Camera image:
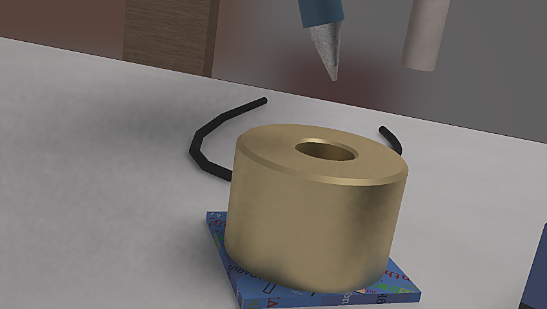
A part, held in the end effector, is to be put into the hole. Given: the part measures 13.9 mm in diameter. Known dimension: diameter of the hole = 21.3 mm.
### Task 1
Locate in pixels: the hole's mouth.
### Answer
(325, 149)

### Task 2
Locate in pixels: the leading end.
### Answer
(334, 80)

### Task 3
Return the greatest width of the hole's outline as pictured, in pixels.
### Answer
61

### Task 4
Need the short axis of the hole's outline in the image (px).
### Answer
18

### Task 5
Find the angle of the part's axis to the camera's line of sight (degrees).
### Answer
82

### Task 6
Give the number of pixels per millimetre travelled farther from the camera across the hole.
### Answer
0.8

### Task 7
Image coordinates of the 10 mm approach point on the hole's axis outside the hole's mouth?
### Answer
(330, 121)

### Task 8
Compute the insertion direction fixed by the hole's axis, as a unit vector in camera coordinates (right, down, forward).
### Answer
[-0.14, 0.94, 0.31]

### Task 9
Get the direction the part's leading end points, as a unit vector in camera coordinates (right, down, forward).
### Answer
[0.21, 0.95, 0.24]

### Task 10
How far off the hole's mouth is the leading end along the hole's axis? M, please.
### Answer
0.024 m

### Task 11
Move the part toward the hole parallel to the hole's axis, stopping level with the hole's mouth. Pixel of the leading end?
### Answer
(322, 149)

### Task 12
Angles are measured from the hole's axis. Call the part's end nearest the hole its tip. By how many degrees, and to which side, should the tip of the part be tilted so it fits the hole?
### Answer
21° to the left

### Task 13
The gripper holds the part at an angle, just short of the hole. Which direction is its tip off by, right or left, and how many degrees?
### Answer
Right, 21 degrees

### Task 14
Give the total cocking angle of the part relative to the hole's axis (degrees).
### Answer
21
